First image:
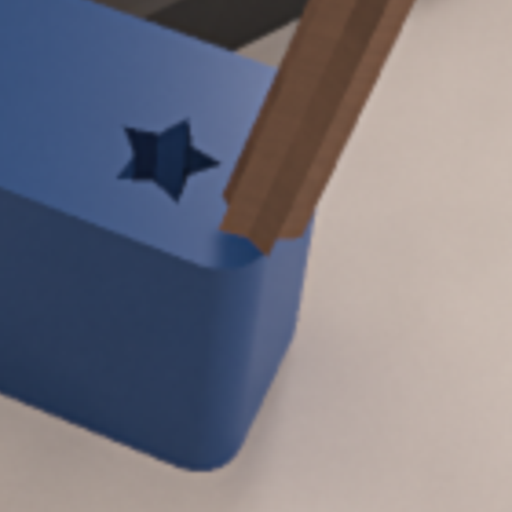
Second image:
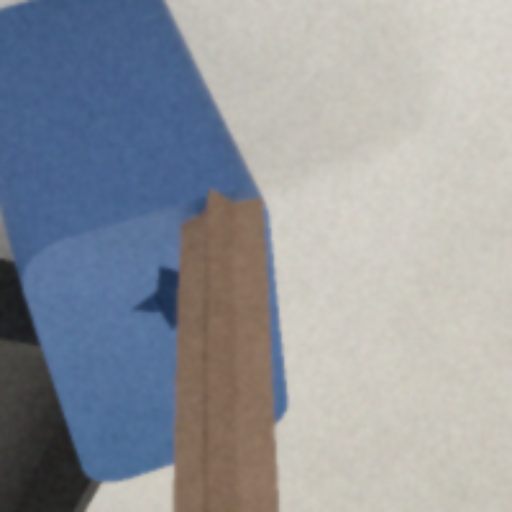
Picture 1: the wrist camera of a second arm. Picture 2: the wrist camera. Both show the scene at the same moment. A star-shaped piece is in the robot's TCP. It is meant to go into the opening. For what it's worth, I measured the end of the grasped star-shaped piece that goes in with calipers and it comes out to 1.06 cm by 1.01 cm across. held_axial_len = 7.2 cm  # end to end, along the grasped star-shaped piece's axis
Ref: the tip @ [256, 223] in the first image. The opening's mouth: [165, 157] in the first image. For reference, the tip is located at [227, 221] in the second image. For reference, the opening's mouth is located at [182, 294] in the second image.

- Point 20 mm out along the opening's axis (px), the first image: [174, 49]
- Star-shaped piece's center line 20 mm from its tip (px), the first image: [316, 93]
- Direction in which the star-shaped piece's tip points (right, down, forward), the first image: [-0.32, 0.79, 0.53]
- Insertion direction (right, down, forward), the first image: [-0.06, 0.68, 0.73]
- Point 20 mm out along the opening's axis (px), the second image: [233, 415]
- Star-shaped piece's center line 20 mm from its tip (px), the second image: [228, 338]
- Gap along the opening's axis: 3.0 mm
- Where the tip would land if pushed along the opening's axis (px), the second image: [219, 204]
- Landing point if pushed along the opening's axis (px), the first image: [254, 239]
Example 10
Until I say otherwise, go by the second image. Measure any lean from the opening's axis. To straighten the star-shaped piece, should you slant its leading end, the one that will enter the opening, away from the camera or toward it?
toward
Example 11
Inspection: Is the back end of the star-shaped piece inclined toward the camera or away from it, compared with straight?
The back end is inclined 12° toward the camera.
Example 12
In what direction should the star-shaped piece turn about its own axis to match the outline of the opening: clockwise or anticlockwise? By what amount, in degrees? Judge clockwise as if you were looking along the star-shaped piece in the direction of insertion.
Anticlockwise, 2°
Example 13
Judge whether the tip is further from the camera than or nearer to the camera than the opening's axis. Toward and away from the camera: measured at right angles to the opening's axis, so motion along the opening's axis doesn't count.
Nearer
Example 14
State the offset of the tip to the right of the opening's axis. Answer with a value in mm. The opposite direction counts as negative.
+8.8
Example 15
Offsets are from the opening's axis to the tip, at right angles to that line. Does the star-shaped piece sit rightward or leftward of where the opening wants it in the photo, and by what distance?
Rightward, 8.8 mm
